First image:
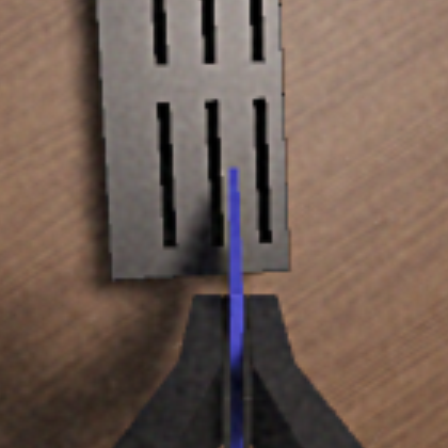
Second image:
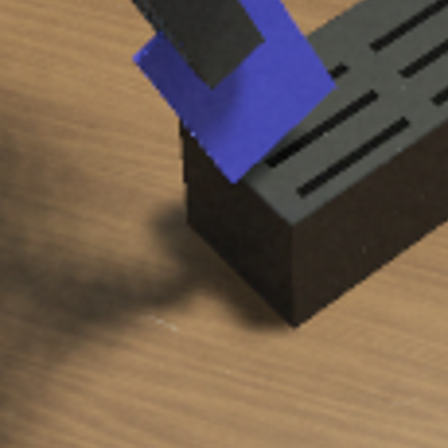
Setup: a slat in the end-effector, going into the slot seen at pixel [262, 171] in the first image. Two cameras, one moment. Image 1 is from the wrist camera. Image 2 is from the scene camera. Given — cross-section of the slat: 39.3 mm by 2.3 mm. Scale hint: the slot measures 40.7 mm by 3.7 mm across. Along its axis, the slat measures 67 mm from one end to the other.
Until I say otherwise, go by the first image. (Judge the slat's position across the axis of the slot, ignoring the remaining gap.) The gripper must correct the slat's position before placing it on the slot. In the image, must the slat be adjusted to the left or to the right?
To the right

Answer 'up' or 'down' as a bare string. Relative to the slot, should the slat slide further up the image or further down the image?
up

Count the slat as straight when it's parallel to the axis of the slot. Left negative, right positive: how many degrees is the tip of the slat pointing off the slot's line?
5°

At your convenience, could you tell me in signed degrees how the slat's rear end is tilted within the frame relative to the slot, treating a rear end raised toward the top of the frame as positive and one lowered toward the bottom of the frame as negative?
-20°
